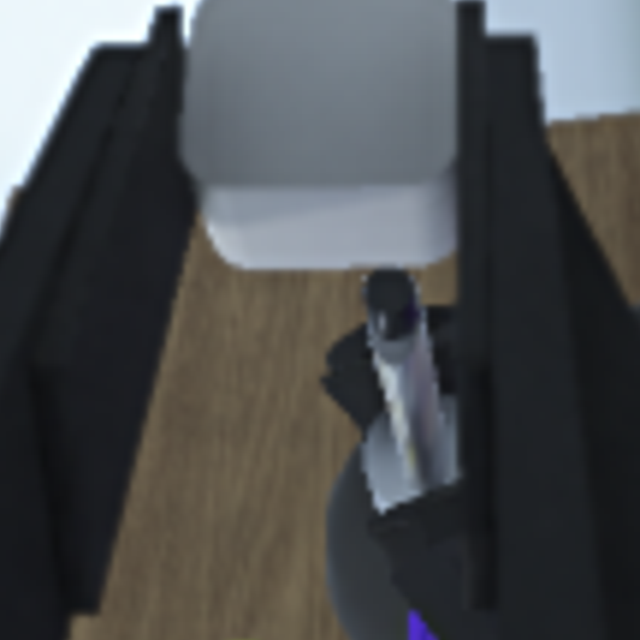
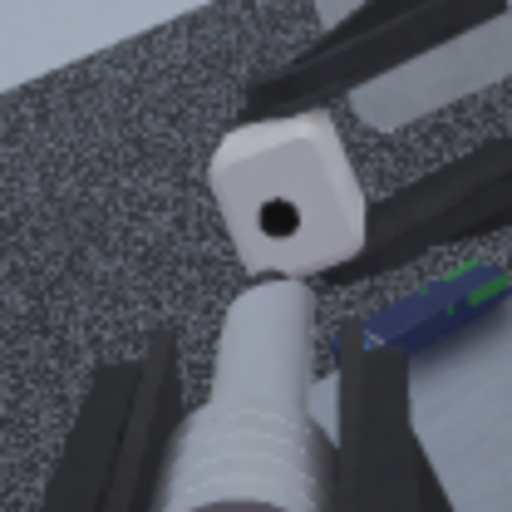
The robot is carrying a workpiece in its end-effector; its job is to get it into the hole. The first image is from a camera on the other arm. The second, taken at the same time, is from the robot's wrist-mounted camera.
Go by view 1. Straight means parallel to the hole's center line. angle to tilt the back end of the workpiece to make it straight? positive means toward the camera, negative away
-1.8°

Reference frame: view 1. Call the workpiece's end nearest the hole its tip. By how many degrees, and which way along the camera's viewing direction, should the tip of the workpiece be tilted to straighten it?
1.8° toward the camera

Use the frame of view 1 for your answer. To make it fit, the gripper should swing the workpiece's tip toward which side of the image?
Right

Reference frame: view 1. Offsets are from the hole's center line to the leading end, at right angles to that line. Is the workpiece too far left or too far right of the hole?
right
